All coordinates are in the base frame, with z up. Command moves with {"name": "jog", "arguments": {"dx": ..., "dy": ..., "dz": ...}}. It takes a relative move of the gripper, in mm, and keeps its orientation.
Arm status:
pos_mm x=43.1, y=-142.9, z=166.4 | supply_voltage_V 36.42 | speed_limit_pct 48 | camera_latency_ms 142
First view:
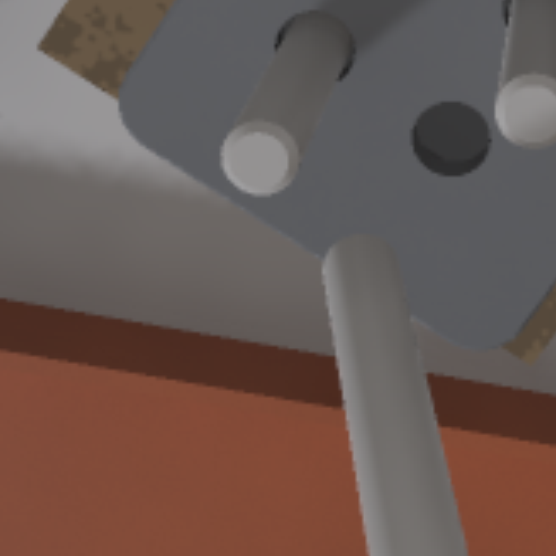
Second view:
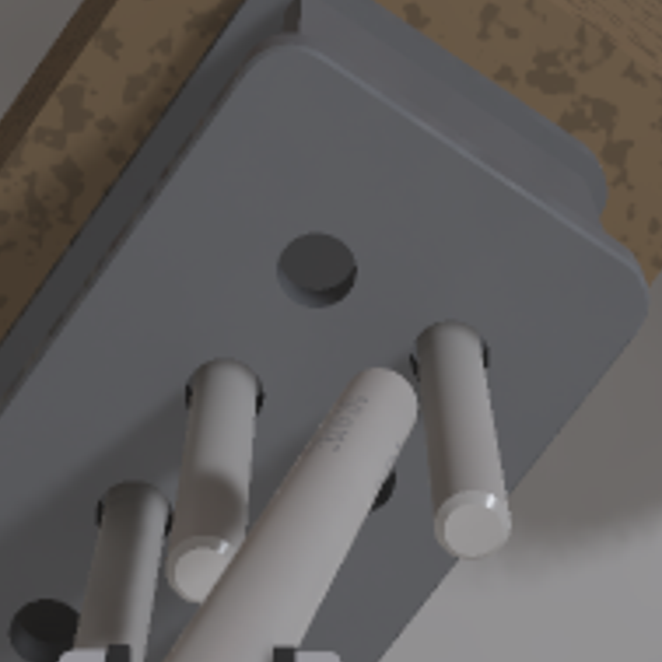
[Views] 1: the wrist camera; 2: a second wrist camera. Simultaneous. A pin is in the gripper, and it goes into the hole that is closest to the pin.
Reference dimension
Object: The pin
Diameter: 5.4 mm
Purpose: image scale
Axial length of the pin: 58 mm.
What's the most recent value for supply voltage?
36.42 V

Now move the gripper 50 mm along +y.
{"name": "jog", "arguments": {"dx": 0.0, "dy": 50.0, "dz": 0.0}}
